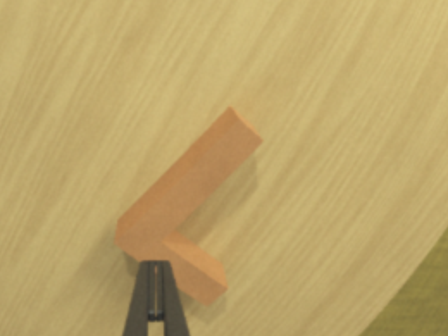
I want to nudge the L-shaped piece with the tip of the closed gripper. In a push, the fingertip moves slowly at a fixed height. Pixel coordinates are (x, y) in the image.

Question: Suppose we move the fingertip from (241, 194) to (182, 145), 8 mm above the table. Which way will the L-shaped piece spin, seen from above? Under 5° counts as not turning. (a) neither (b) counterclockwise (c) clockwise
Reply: b

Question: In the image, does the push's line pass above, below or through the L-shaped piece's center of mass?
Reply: Above it

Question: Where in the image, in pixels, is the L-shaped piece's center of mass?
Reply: (184, 215)

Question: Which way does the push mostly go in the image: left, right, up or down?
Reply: left
